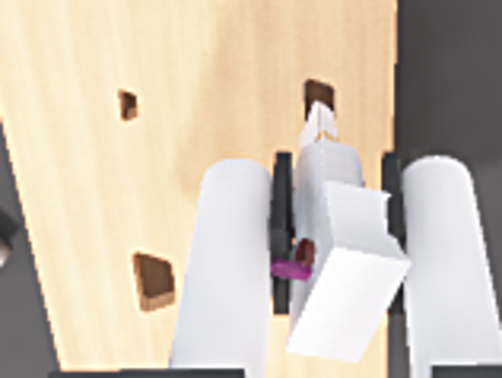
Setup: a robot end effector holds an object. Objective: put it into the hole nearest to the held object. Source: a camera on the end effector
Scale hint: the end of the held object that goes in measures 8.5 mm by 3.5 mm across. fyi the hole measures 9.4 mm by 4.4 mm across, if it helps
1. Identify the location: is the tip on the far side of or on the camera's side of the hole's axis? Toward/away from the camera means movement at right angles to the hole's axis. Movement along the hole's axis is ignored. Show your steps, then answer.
Tip at (317, 122), hole at (319, 104)
Gap along the axis ≈ 7.4 mm
Pushed straight in, it lands at (317, 97)
Its miss has a component of 6.5 px towards the camera
Scale that way ≈ 5.01 px/mm
Offset = 6.5 / 5.01 = 1.3 mm
Answer: camera's side
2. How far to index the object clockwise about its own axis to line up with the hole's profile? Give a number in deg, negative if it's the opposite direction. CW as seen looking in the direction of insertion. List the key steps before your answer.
Across its tip, its midline runs from (306, 120) to (327, 125)
Matched to the hole, that would run from (306, 123) to (327, 122)
So it's rolled about 21° clockwise
Answer: -21
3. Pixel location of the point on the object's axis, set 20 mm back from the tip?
(330, 204)
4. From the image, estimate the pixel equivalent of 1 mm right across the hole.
6.0
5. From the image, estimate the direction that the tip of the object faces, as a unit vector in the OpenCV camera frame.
[-0.13, -0.55, 0.83]
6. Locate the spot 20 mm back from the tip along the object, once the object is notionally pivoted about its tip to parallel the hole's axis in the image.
(314, 203)
